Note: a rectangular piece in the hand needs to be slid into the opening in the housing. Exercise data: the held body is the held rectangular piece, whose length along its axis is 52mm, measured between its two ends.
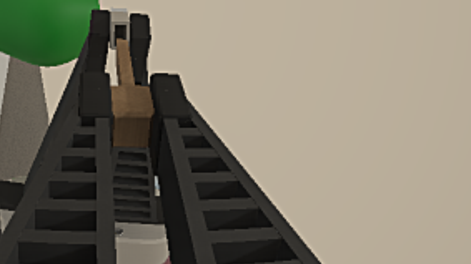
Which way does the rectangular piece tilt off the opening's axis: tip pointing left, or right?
left

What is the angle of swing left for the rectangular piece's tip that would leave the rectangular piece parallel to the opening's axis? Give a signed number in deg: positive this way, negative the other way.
-2

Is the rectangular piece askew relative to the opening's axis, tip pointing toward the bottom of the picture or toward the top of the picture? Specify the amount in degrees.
12° up

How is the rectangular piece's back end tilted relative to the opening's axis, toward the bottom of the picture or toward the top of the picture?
down
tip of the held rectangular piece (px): [121, 49]
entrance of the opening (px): [120, 35]
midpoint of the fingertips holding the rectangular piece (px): [128, 101]
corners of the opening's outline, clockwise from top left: [114, 24], [126, 25], [125, 47], [113, 46]
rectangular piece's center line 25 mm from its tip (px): [125, 83]
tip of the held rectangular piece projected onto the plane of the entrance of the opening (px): [119, 36]
